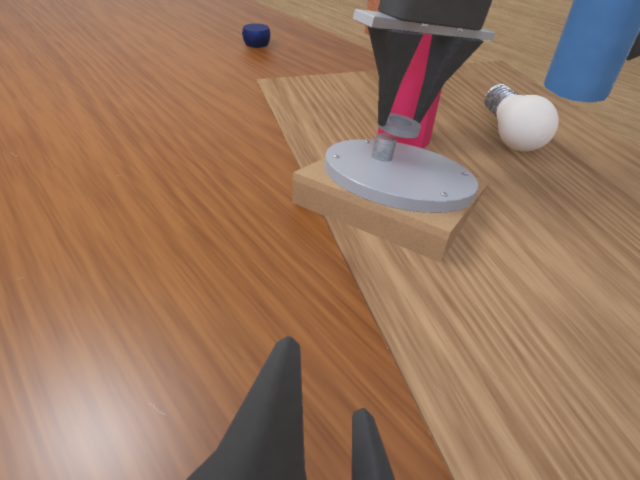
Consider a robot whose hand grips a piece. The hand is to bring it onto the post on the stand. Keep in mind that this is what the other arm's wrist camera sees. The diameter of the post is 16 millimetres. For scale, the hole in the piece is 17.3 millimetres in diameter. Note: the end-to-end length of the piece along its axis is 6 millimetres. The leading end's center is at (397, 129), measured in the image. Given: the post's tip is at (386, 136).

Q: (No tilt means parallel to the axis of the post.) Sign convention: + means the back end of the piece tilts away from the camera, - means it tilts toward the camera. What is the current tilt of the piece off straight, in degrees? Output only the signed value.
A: -3.1

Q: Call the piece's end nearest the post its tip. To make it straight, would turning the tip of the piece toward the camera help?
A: Yes

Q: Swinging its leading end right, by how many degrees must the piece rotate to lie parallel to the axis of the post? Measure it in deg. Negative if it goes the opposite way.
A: +3.7

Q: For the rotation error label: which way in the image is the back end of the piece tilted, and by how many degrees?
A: Right, 3.7°

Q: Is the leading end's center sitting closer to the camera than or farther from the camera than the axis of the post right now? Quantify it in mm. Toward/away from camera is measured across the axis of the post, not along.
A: Unclear from this view: somewhere between 7.0 mm closer and 4.0 mm farther. I'd look again from closer, or from another side.

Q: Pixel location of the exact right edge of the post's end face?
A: (397, 139)

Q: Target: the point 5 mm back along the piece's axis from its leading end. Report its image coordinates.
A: (399, 123)

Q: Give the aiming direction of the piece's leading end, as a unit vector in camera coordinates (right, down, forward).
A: [-0.20, 0.81, 0.55]

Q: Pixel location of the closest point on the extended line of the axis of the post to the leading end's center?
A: (388, 127)

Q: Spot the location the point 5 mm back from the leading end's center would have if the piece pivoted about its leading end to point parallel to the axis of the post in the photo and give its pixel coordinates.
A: (399, 122)
